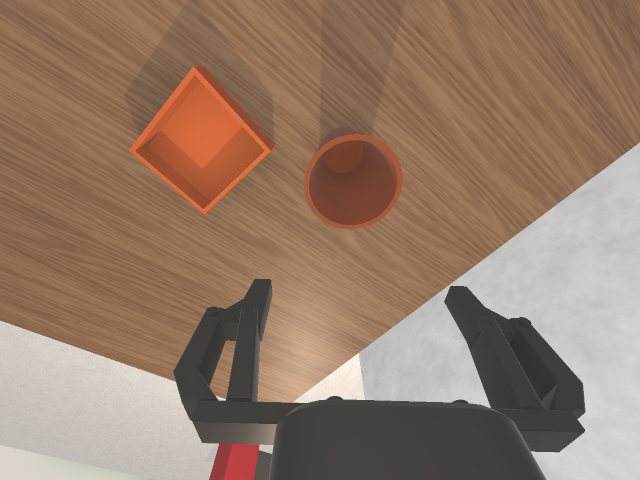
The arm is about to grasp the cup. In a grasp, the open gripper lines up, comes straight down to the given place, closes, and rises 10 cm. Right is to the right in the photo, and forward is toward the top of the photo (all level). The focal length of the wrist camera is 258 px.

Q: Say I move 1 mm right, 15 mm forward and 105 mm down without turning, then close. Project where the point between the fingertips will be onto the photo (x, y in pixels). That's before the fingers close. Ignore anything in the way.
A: (346, 190)

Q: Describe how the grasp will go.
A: It's held firmly, and lifts cleanly.

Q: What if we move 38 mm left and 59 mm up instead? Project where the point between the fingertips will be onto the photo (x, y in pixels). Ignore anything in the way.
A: (264, 418)

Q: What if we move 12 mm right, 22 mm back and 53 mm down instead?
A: (364, 263)

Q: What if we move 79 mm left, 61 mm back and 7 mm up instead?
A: (226, 371)

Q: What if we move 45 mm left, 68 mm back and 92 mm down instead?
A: (295, 276)

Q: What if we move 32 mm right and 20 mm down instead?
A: (410, 267)

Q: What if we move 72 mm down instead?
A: (348, 225)

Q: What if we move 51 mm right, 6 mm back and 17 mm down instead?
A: (442, 278)

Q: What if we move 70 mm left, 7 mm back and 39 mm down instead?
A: (245, 257)
